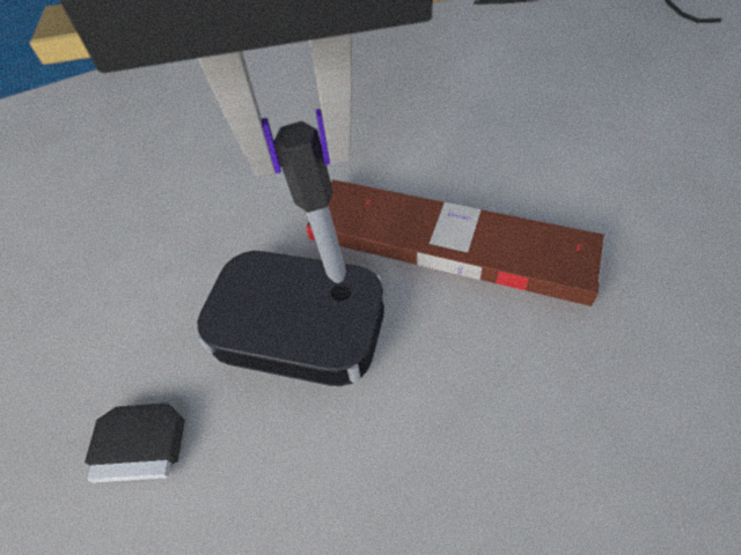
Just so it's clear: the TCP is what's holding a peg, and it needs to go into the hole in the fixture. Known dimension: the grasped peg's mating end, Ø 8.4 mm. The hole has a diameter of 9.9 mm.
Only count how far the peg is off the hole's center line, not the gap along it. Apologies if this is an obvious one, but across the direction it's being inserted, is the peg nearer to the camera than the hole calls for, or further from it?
nearer
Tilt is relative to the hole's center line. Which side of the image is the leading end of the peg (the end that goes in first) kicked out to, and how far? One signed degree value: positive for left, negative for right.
-3°
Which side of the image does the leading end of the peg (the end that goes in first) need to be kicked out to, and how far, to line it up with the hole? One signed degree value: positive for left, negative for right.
3°
